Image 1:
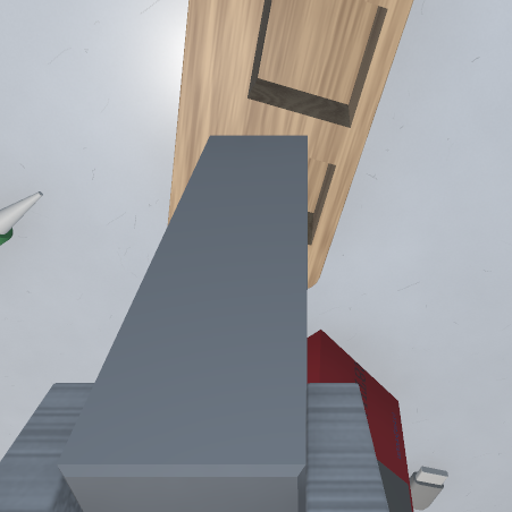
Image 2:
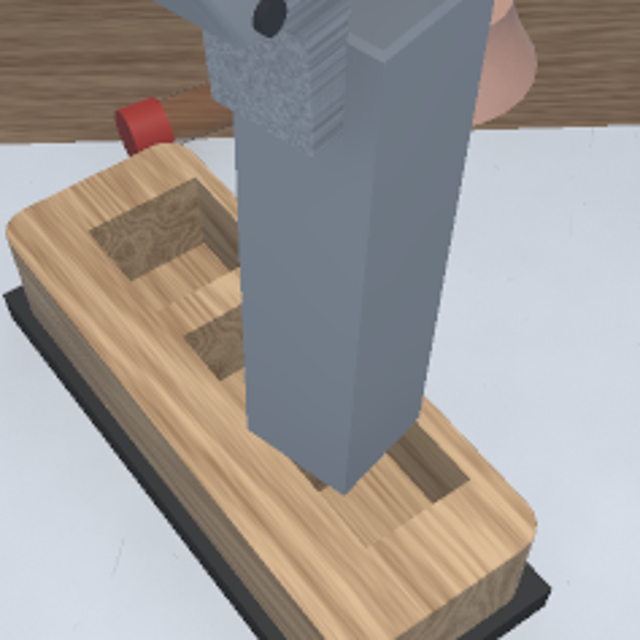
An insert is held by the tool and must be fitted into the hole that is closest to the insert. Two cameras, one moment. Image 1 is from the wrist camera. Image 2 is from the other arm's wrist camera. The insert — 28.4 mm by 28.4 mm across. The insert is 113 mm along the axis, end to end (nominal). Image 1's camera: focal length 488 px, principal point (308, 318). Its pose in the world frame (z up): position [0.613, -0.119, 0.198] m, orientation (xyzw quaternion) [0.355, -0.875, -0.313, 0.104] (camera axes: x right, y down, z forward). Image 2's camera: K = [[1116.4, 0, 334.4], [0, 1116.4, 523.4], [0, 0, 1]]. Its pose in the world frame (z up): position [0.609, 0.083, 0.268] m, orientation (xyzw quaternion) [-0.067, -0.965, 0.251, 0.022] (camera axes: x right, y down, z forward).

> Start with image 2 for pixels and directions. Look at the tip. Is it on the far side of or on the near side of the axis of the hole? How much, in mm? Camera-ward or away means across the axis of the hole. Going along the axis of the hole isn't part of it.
3.1 mm to the far side
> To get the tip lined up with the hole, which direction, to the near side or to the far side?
Near side
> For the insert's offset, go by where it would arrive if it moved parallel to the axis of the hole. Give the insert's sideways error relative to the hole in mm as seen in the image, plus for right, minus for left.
-11.0 mm
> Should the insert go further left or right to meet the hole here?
right
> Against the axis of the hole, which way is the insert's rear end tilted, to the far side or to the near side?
Far side
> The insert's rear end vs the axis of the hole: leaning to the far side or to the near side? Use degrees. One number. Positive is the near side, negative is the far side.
-2
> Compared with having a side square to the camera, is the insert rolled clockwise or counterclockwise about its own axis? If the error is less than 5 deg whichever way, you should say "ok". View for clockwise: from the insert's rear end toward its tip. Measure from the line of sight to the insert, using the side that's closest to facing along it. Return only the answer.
Clockwise
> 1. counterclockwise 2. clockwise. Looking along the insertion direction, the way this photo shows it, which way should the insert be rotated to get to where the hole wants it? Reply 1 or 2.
2
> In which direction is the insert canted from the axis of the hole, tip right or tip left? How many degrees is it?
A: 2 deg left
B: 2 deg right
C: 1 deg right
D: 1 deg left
A
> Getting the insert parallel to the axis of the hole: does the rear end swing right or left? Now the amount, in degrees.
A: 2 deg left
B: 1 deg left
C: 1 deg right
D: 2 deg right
A
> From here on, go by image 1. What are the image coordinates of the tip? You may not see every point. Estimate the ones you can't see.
(261, 180)
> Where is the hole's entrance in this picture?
(279, 196)
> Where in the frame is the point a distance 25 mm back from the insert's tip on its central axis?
(255, 218)
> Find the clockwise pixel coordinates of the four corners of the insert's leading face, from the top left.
(214, 137), (304, 137), (304, 218), (223, 218)
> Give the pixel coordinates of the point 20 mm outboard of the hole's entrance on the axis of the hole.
(273, 223)
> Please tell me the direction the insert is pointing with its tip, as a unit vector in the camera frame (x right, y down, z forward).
[0.00, -0.63, 0.78]
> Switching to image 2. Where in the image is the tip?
(333, 425)
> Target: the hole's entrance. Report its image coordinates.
(378, 467)
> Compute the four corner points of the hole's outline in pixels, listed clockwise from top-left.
(287, 455), (389, 393), (470, 479), (366, 548)
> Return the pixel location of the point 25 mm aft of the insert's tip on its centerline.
(338, 356)
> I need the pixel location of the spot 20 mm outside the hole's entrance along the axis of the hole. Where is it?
(382, 420)
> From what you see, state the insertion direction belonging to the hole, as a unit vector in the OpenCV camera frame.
[-0.01, 0.49, 0.87]
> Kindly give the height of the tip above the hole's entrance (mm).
12.5
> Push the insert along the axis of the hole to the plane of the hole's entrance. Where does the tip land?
(333, 454)
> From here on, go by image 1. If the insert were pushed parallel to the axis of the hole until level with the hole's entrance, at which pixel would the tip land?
(266, 165)
